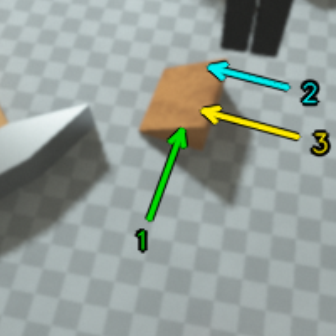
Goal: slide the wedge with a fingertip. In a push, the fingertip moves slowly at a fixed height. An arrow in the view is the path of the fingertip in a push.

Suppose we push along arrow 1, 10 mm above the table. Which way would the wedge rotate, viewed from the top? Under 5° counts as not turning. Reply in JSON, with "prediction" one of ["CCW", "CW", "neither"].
{"prediction": "neither"}
